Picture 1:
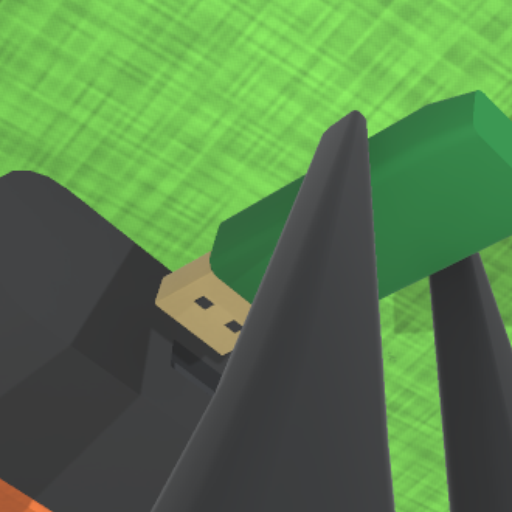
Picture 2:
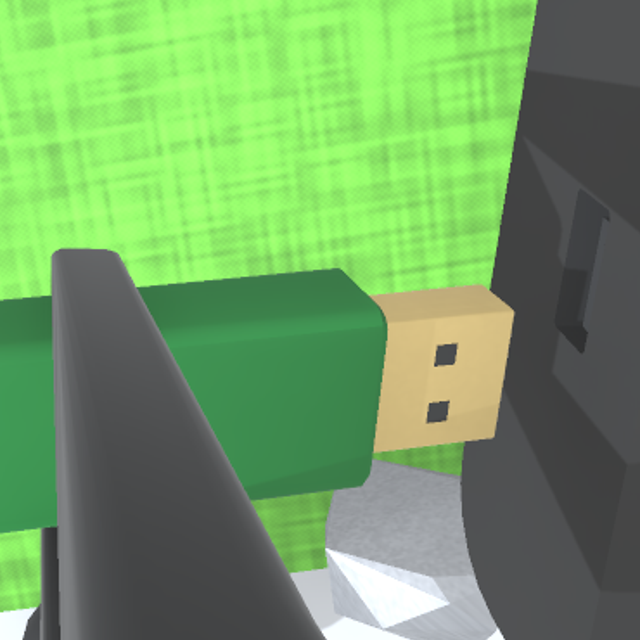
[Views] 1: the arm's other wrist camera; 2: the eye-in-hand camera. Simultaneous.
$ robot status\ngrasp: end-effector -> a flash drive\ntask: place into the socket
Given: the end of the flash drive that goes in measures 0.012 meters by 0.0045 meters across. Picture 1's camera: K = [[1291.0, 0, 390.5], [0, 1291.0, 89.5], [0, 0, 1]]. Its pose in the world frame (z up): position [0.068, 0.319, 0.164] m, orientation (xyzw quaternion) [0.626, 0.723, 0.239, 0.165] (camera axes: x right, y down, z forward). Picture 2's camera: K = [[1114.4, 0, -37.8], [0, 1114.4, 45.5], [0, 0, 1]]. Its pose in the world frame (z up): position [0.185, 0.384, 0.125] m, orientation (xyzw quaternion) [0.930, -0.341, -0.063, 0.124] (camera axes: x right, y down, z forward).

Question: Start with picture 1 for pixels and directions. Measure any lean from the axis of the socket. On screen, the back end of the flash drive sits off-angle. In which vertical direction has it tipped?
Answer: Down
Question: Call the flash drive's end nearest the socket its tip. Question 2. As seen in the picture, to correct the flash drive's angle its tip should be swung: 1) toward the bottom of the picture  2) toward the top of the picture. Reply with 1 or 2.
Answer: 1
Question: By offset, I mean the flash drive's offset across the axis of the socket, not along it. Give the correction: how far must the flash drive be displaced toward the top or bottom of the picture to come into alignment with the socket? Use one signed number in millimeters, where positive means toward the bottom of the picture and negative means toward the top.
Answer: +7.3 mm
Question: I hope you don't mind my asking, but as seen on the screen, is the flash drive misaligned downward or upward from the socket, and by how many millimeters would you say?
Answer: Upward, 7.3 mm
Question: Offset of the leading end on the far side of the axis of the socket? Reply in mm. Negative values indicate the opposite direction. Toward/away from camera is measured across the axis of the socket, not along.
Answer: -4.5
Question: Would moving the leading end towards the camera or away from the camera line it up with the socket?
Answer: away
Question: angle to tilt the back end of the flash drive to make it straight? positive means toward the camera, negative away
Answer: -11°
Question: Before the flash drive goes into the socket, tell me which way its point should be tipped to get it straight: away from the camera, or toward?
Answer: Toward
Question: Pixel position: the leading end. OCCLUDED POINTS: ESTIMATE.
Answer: (192, 317)
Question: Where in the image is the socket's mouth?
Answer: (205, 377)
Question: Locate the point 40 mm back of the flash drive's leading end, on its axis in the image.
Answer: (436, 188)
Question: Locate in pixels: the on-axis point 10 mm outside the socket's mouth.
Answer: (262, 339)
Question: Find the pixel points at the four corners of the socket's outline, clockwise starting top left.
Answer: (173, 338), (238, 388), (237, 415), (170, 366)
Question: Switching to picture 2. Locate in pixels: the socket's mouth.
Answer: (581, 270)
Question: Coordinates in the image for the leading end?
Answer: (489, 360)
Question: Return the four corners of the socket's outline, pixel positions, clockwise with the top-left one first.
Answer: (579, 186), (611, 212), (583, 356), (553, 324)
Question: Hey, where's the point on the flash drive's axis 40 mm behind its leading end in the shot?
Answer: (15, 413)
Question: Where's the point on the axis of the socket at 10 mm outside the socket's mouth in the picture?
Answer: (454, 266)
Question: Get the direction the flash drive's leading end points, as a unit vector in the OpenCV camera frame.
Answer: [0.99, -0.06, 0.16]
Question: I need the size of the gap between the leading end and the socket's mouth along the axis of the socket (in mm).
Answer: 5.8 mm
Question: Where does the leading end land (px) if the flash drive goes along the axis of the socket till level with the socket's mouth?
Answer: (560, 363)
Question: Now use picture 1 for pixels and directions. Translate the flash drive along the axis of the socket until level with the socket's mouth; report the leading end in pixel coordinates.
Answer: (159, 339)
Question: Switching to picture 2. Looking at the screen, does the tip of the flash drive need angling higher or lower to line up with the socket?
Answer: Lower
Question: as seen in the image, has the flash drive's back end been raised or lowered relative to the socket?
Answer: it's been lowered.
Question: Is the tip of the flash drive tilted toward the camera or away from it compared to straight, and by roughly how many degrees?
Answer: Away from the camera, 10°
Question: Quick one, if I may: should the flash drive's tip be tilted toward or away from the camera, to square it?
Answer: Toward
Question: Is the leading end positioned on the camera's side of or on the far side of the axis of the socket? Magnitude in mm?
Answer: far side, 4.5 mm
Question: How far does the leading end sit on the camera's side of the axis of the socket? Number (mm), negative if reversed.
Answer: -4.5
